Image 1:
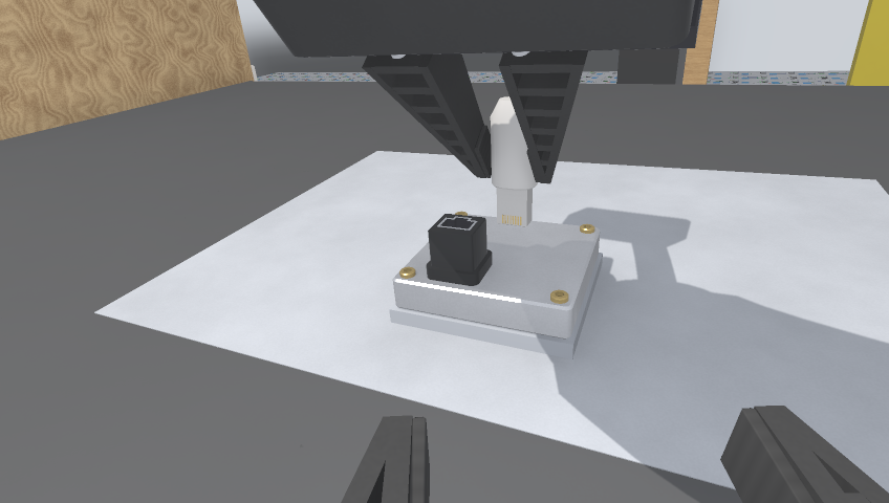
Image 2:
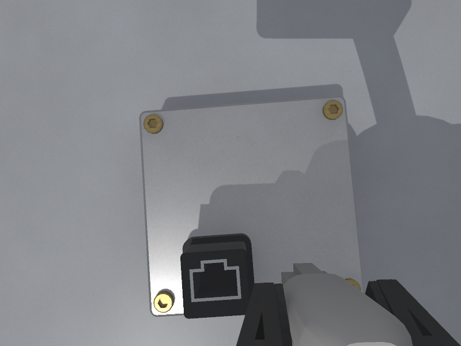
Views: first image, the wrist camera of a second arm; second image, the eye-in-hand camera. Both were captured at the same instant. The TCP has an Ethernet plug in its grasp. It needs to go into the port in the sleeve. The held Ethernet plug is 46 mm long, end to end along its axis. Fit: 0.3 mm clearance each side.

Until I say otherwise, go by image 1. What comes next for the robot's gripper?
Turn the Ethernet plug 2° counterclockwise, as seen from its back end. Shift the Ethernet plug 22.3 mm left and 8.7 mm away from the camera. Then guide it straight in.
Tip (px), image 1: (514, 222)
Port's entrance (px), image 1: (457, 223)
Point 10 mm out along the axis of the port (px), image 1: (455, 200)
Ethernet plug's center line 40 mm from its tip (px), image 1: (514, 116)
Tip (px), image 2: (303, 283)
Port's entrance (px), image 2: (215, 284)
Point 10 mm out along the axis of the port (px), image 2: (212, 294)
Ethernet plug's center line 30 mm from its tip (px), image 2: (336, 325)
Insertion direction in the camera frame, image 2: [0.02, 0.07, 1.00]
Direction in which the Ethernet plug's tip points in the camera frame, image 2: [0.02, 0.08, 1.00]
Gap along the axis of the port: 3.7 mm
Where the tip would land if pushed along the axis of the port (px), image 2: (300, 280)
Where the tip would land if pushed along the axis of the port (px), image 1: (514, 230)
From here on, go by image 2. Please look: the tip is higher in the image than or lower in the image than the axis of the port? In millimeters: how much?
Higher, 1.1 mm
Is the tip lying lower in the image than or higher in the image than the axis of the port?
Higher
